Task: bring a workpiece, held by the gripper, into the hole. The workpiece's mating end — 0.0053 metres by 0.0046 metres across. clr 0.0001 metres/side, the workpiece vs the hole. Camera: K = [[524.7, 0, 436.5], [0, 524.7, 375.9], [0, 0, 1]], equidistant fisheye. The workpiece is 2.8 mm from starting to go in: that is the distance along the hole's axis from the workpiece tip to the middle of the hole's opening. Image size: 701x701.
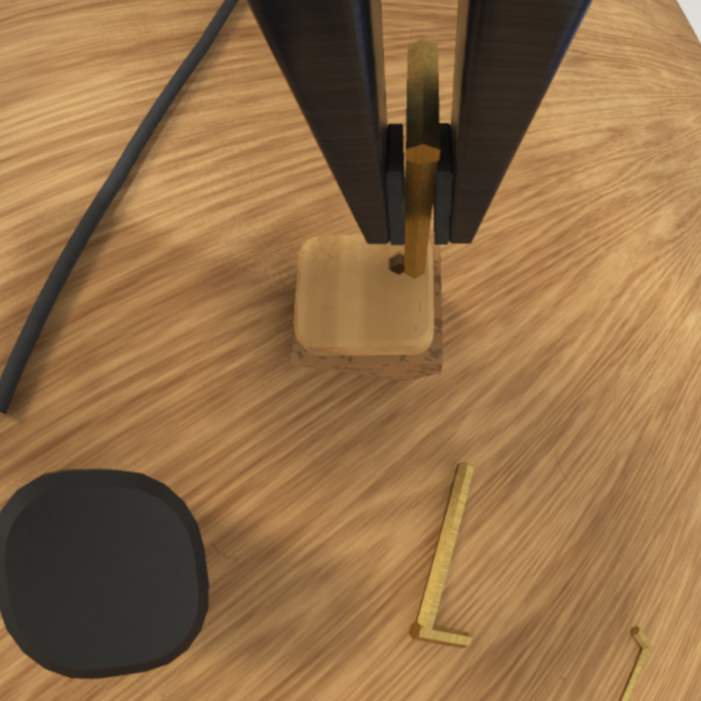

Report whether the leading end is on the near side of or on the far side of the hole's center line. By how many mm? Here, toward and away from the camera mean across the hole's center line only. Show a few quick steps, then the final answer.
Leading end at (414, 268), hole at (399, 263)
Gap along the axis ≈ 2.8 mm
Pushed straight in, it lands at (414, 273)
Its miss has a component of 10.8 px to the near side
Scale that way ≈ 3.94 px/mm
Offset = 10.8 / 3.94 = 2.7 mm
Answer: near side, 2.7 mm

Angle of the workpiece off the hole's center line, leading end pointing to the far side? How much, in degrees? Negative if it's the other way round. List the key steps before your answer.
If it were straight, the workpiece would be seen about 23° from end-on
It's seen about 21° from end-on
Its back end leans 23 - 21 = 2° to the near side, so its leading end points to the far side
Answer: +2

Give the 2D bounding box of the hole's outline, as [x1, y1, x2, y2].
[388, 253, 409, 273]

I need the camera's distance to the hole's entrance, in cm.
12.3 cm

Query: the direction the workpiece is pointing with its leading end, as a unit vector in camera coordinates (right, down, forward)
[-0.06, 0.16, 0.99]
